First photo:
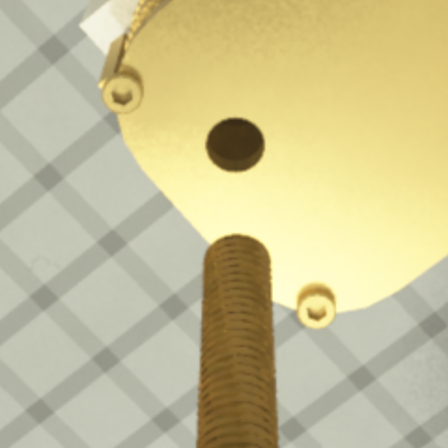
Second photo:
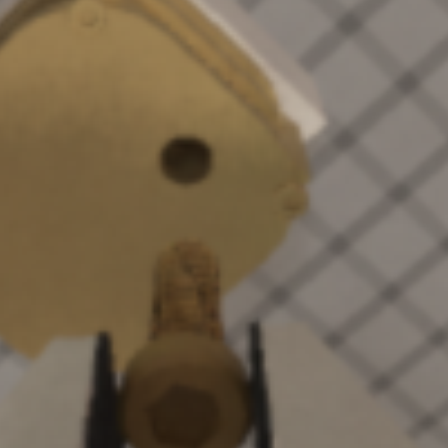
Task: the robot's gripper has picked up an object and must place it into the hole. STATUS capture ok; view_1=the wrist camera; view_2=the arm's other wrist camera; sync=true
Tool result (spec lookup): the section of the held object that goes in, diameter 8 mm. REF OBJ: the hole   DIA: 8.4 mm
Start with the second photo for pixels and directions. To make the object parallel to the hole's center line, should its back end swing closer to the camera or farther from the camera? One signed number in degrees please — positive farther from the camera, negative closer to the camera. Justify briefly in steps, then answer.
If it were straight, the object would be seen about 31° from end-on
It's seen about 19° from end-on
Its back end leans 31 - 19 = 12° closer to the camera, so its leading end points farther from the camera
So: 12
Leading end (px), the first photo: [237, 259]
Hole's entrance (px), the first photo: [235, 145]
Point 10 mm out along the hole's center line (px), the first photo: [236, 172]
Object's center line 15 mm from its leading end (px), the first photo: [237, 349]
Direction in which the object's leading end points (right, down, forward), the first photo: [0.03, -0.47, 0.88]
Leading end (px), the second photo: [187, 267]
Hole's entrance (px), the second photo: [186, 160]
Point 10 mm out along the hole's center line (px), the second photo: [186, 190]
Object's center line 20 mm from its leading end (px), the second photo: [186, 327]
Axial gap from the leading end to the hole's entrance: 33.4 mm
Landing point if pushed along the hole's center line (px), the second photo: [185, 154]
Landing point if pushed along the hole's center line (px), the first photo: [235, 151]
